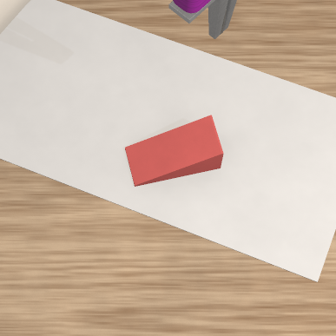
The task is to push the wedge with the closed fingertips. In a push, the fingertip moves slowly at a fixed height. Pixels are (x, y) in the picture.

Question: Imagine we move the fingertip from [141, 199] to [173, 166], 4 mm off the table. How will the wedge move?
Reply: It slides, and turns clockwise by about 20° (seen from above).
